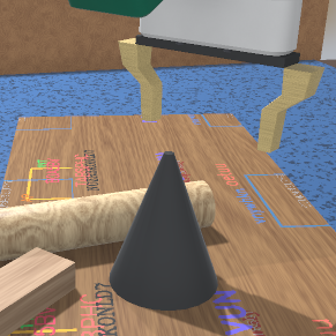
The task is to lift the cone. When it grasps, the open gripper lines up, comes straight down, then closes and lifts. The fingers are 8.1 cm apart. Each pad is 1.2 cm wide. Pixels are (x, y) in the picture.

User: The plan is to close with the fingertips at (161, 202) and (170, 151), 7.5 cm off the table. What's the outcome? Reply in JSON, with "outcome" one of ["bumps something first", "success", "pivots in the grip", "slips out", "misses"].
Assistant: {"outcome": "success"}
